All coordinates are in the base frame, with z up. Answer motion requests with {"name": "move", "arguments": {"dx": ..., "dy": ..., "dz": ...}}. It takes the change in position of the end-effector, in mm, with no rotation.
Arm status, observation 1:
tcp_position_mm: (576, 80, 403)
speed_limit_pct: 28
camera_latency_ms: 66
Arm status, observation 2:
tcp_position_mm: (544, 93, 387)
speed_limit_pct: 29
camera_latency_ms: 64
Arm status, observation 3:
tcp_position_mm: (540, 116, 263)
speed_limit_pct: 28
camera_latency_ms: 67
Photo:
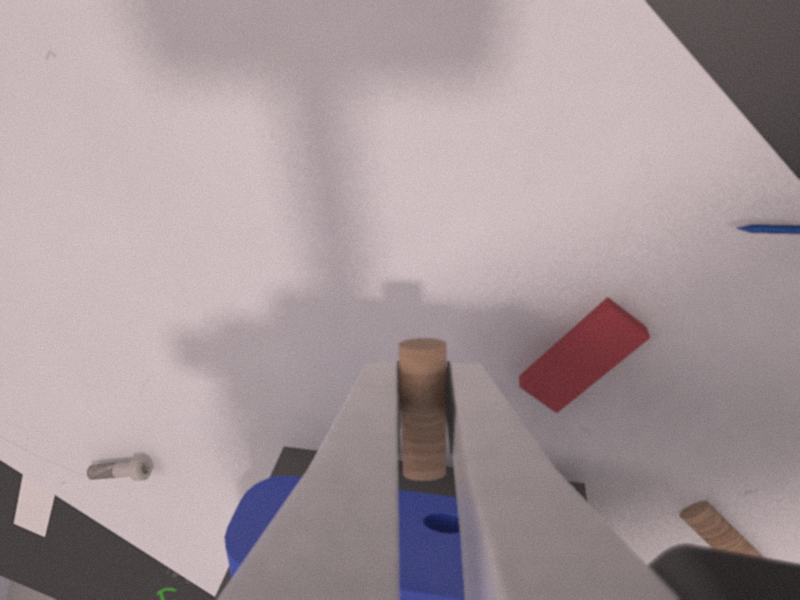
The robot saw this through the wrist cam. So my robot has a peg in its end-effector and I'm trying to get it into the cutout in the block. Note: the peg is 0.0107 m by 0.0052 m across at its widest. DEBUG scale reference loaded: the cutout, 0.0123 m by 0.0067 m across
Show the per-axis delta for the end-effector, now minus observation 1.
(-36, 36, -140)
